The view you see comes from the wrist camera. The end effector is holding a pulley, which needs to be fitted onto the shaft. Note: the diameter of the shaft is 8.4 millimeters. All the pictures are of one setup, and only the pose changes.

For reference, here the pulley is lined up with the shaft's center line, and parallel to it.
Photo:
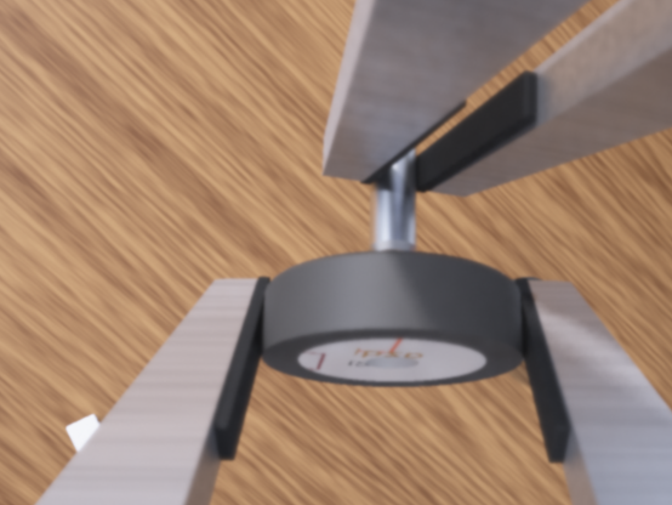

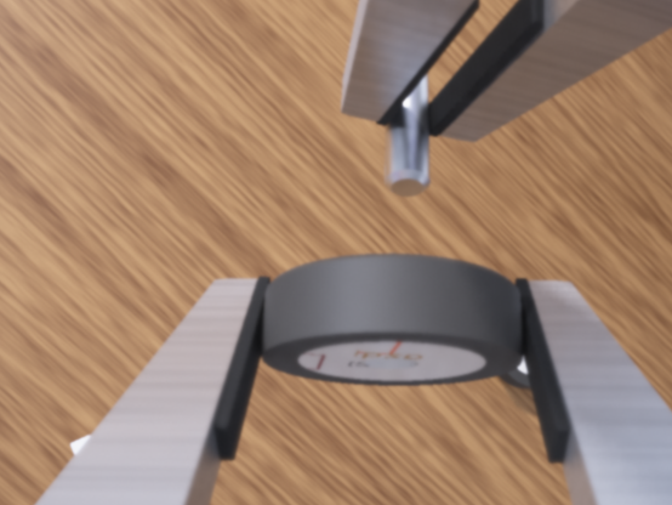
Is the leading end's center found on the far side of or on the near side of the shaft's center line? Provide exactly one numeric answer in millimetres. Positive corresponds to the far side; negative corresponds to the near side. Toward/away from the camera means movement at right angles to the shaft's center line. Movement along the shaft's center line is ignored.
0.3

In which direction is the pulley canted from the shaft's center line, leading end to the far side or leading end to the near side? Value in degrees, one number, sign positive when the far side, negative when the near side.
-7.4

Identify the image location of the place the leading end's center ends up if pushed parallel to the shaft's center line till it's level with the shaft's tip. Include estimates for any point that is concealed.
(393, 188)

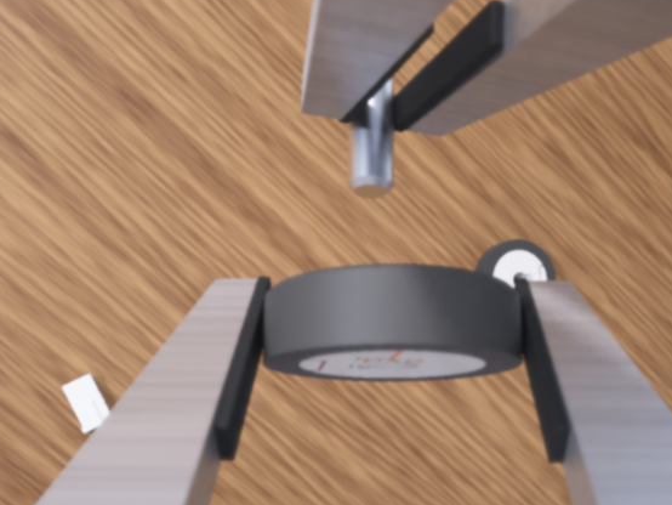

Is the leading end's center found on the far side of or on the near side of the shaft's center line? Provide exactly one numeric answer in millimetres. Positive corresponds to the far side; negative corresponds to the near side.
-0.4

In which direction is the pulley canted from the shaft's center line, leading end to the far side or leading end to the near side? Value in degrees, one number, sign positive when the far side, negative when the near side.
-2.6

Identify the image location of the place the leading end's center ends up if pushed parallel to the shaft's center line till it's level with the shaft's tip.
(392, 190)

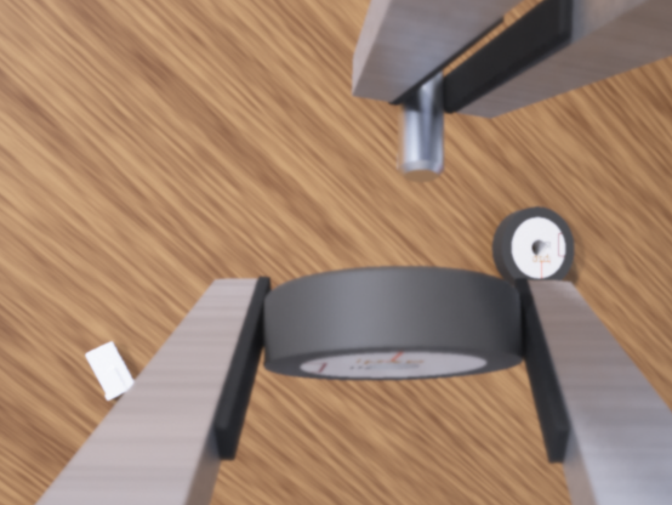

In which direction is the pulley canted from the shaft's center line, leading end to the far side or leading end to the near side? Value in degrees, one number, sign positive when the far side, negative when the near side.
-0.1

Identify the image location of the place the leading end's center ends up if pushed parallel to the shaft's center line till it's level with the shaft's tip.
(392, 176)

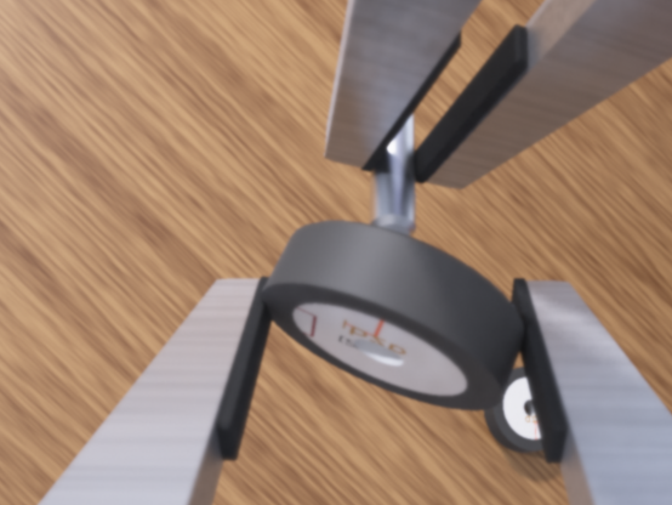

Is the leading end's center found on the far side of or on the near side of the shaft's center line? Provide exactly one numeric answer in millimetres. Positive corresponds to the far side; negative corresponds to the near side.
1.4

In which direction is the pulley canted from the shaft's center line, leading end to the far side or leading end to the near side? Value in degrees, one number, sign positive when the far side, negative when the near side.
-6.6

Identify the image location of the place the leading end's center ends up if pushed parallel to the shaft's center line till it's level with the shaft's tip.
(405, 238)

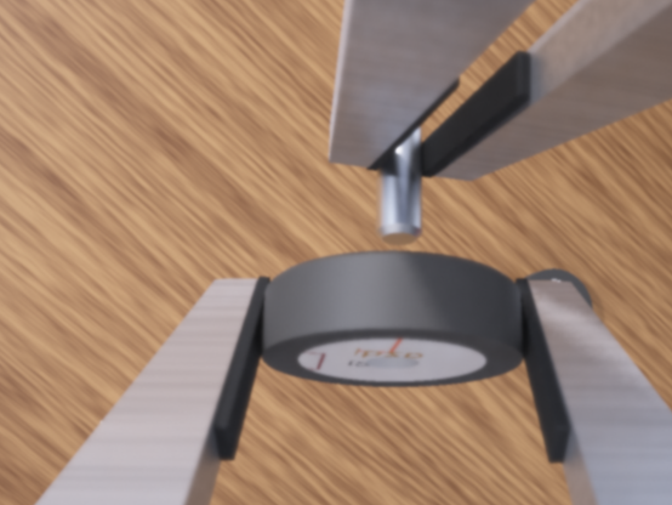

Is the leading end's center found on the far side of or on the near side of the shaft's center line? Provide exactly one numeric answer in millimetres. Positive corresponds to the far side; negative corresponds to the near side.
-1.6

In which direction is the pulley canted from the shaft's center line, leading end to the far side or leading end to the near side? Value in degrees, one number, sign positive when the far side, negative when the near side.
0.0

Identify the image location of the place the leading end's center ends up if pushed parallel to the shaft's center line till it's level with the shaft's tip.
(393, 235)
